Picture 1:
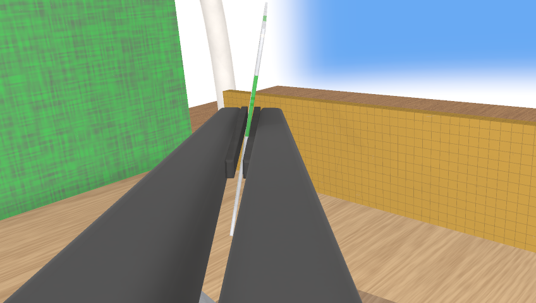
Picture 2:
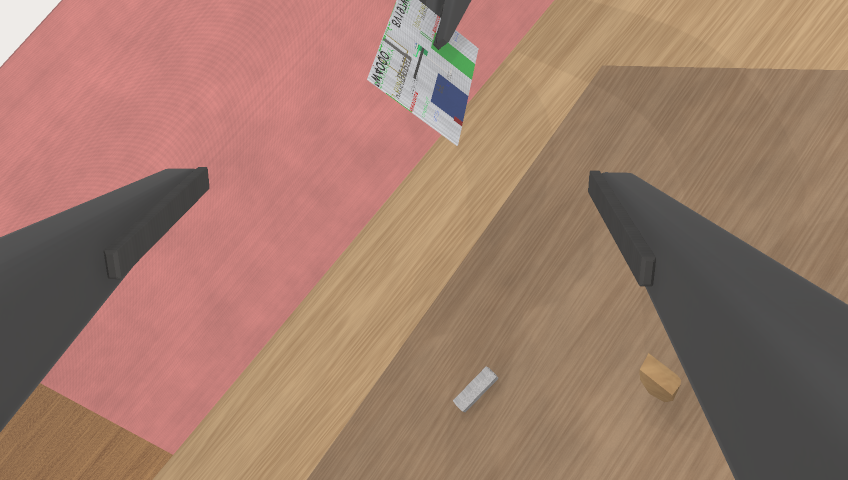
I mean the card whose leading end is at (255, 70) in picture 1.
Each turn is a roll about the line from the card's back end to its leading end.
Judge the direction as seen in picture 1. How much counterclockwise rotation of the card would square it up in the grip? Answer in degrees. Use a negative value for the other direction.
9
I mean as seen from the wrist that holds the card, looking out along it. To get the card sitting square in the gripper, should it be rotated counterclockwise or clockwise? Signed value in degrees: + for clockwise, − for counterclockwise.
-9
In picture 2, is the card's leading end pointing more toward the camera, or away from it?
Toward
